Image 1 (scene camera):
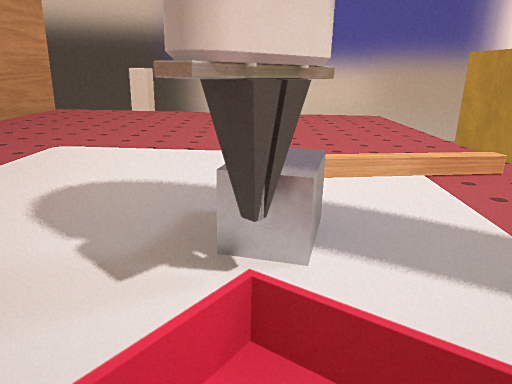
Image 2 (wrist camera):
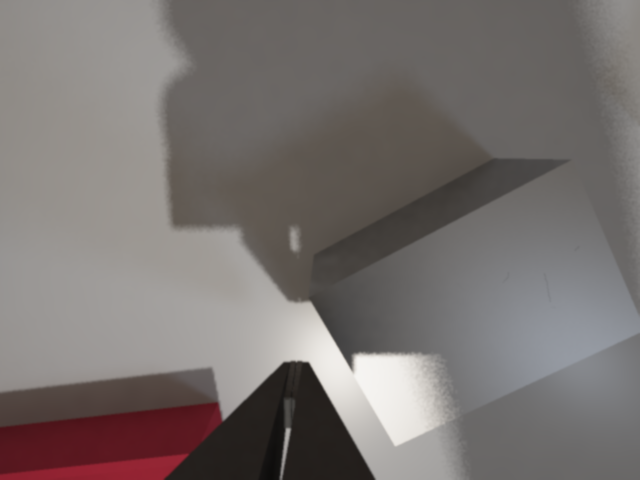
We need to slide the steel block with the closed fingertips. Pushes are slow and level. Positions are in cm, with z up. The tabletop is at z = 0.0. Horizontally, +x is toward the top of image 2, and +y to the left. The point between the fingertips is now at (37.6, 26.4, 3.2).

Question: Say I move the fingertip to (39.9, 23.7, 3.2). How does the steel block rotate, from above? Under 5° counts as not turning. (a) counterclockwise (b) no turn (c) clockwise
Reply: c

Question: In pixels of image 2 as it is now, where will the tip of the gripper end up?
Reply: (381, 308)

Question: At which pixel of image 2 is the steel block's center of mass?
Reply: (450, 285)
